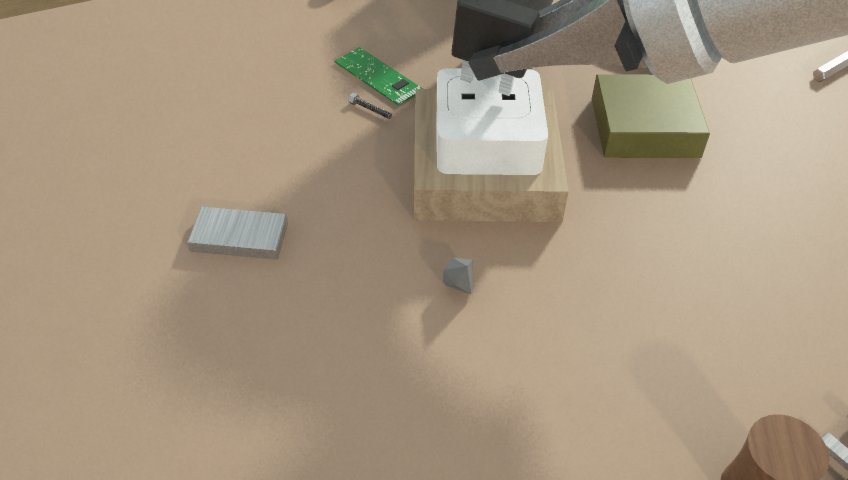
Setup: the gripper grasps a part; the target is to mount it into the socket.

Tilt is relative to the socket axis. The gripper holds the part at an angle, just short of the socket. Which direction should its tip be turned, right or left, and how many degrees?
Right, 3 degrees
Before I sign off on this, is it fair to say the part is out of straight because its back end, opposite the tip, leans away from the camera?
No
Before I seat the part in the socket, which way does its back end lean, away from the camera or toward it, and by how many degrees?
Toward the camera, by 7 degrees.
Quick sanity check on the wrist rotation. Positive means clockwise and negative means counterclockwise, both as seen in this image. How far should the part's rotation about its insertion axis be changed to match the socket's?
-22°
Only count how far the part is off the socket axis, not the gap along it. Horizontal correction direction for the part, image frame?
right
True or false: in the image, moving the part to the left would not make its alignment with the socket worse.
False
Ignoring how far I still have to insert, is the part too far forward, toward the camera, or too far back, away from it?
It's too far back.
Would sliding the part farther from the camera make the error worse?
Yes
